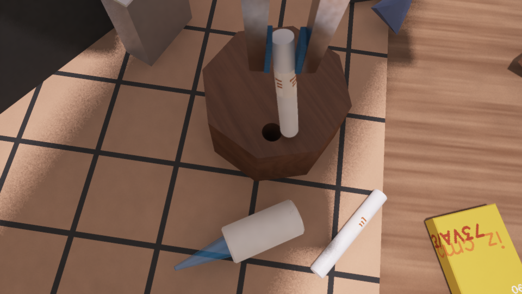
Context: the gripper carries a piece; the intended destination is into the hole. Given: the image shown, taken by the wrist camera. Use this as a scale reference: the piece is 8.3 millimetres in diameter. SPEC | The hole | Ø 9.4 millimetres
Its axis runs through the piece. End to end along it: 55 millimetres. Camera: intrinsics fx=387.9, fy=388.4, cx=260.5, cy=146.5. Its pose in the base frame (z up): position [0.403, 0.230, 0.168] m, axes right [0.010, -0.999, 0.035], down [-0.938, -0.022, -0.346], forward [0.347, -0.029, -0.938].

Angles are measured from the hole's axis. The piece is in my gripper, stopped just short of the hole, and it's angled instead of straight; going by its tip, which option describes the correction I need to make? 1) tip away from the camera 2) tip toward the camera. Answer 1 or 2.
1
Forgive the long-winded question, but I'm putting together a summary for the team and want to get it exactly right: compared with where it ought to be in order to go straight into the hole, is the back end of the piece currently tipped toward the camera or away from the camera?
Away
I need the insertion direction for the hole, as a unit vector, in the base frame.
[0.00, 0.00, -1.00]
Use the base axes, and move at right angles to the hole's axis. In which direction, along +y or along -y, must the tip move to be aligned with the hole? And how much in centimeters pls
0.80 cm +y
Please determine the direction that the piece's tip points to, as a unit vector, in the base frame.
[-0.24, -0.14, -0.96]
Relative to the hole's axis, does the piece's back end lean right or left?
left
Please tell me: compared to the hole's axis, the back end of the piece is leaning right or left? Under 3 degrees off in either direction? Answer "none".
left
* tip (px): [289, 130]
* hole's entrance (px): [271, 132]
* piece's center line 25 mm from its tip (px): [286, 94]
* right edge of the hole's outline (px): [281, 134]
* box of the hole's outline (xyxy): [261, 122, 281, 141]
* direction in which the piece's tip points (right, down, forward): [0.11, 0.56, 0.82]
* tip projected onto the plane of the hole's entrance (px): [288, 132]
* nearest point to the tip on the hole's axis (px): [272, 130]
